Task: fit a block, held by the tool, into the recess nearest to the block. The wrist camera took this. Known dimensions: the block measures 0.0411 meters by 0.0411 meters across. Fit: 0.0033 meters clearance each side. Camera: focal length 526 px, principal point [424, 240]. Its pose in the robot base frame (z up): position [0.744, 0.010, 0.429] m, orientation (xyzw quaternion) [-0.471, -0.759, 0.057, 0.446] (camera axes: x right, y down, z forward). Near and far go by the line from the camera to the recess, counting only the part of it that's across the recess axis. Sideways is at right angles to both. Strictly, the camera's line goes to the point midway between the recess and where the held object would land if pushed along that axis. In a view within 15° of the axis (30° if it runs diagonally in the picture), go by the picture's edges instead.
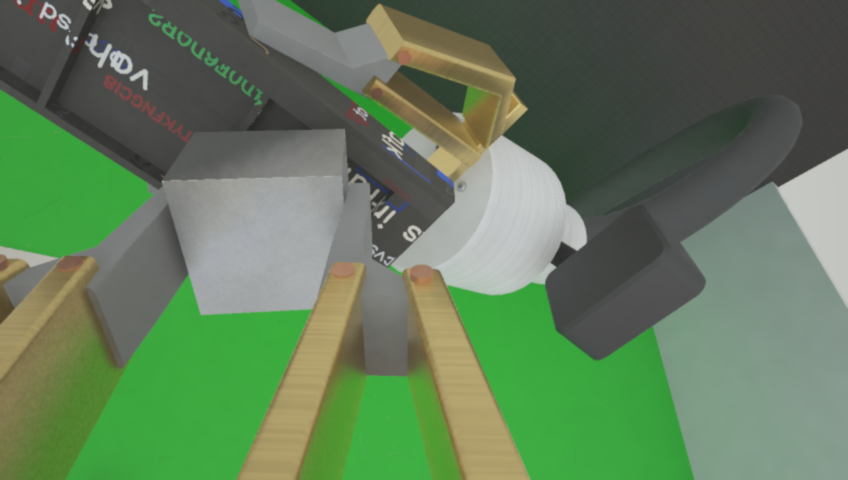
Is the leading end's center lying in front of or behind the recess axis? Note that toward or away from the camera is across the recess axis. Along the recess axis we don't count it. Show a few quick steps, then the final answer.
Leading end at [280, 195], recess at [293, 198]
Gap along the axis ≈ 13.3 mm
Pushed straight in, it lands at [290, 175]
Its miss has a component of 19.0 px toward the viewer
Scale that way ≈ 2.63 px/mm
Offset = 19.0 / 2.63 = 7.2 mm
=> In front
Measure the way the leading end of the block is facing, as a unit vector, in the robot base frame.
[-0.96, -0.11, -0.27]
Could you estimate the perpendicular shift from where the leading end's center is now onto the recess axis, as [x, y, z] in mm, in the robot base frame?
[1.4, 5.1, -6.3]
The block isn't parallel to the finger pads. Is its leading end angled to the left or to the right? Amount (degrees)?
Left, 7 deg
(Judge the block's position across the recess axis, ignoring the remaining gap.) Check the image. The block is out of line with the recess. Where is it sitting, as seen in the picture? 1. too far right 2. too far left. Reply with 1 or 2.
2
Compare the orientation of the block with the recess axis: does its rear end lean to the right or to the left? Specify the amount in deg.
Right, 7 deg
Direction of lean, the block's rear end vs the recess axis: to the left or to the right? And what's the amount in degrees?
Right, 7 deg
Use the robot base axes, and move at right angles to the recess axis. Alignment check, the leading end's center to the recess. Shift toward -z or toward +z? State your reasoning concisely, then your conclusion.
Move to the right ≈ 3.9 mm, along [-0.04, 0.99, 0.16]
Move away from the viewer ≈ 7.2 mm, along [0.21, 0.16, -0.96]
z: 3.9 × 0.16 + 7.2 × -0.96 = -6.3 mm
=> -z
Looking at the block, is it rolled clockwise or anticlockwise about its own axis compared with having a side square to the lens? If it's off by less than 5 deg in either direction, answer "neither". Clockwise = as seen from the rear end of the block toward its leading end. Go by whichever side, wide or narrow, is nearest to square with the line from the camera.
Anticlockwise
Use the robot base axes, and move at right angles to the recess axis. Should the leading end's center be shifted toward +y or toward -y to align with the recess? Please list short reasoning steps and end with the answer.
Move to the right ≈ 3.9 mm, along [-0.04, 0.99, 0.16]
Move away from the viewer ≈ 7.2 mm, along [0.21, 0.16, -0.96]
y: 3.9 × 0.99 + 7.2 × 0.16 = 5.0 mm
=> +y
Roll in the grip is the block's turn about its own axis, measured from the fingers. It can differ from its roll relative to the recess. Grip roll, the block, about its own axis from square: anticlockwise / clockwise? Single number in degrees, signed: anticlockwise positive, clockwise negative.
0
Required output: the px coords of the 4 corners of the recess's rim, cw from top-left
[269, 97], [394, 192], [312, 279], [194, 204]
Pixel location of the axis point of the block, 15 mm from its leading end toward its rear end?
[273, 221]
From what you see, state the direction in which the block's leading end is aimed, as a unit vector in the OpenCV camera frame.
[-0.10, -0.56, 0.82]
